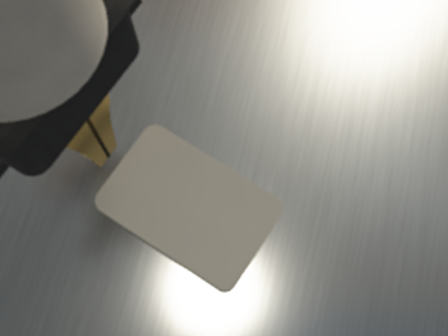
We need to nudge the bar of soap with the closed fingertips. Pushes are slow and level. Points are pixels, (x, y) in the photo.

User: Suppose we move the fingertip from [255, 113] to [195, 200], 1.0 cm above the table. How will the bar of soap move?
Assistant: It slides along with almost no turn.

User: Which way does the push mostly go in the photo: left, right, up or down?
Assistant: down
